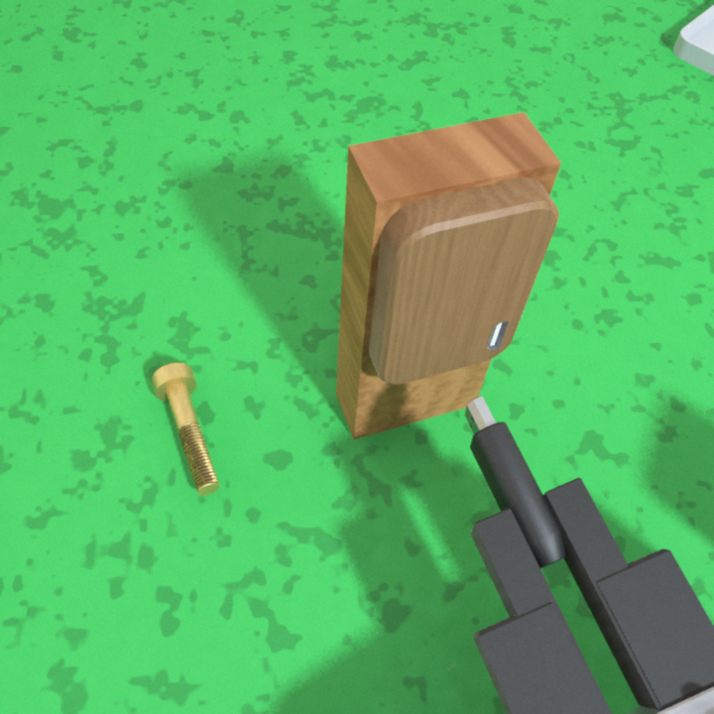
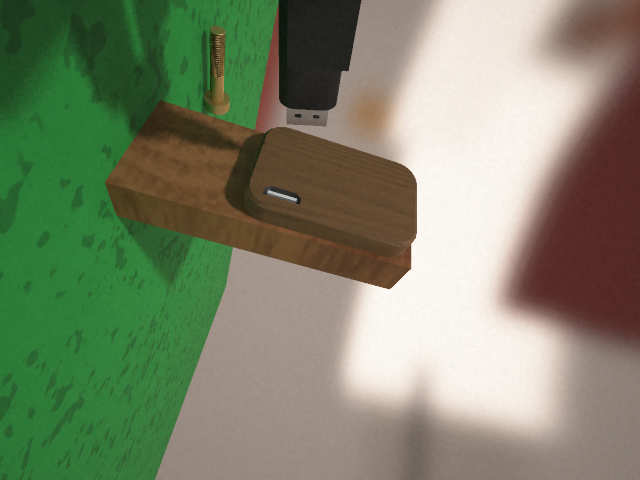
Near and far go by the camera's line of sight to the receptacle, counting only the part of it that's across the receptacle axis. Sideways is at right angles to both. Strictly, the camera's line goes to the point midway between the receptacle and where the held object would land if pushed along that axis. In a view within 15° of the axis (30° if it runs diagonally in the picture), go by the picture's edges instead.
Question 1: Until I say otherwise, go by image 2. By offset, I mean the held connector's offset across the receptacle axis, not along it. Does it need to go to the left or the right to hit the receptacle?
left
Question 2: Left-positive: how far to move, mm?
1.0 mm
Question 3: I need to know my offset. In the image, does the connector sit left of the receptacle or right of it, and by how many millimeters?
Right of it, 1.0 mm
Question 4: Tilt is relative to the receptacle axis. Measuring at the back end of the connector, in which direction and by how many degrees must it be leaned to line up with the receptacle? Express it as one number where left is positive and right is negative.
-9.0°
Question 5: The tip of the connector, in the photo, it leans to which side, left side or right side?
right
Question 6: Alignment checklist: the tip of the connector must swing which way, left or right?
left
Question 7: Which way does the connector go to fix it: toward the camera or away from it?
Toward the camera, 17.8 mm.
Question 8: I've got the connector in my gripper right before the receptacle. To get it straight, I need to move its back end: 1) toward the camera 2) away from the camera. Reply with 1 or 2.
2
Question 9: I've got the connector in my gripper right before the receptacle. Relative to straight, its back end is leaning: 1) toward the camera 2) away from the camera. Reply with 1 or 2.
1
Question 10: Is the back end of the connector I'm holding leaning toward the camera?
Yes.
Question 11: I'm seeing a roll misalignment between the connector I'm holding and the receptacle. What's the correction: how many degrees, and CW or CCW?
11.0° CW
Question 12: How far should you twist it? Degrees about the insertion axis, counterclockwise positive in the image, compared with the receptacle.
-11.0
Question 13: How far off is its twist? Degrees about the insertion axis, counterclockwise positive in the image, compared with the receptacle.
+11.0
